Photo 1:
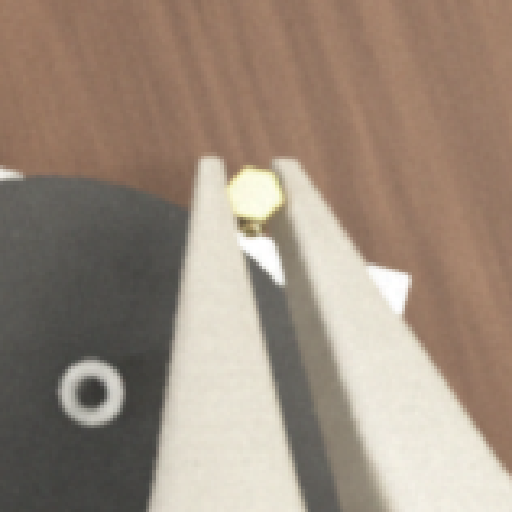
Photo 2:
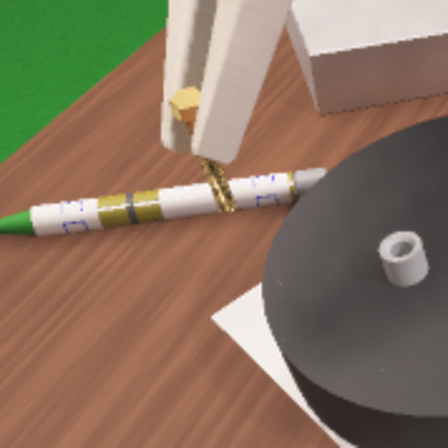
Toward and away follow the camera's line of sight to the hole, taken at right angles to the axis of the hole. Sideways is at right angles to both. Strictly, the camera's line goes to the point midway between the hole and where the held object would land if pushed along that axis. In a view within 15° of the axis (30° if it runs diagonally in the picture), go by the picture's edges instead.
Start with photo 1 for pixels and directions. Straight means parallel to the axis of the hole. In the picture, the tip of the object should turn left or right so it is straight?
left
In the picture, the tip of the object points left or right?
right
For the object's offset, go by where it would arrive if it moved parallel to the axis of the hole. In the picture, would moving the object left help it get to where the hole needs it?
Yes
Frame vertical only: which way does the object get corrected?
Toward the bottom
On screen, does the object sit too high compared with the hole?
Yes
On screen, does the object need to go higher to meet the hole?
No
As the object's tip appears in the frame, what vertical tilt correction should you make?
Tip tilted down
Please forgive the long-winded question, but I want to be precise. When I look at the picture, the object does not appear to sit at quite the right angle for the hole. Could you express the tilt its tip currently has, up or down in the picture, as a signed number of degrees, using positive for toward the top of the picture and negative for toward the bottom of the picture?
+2°
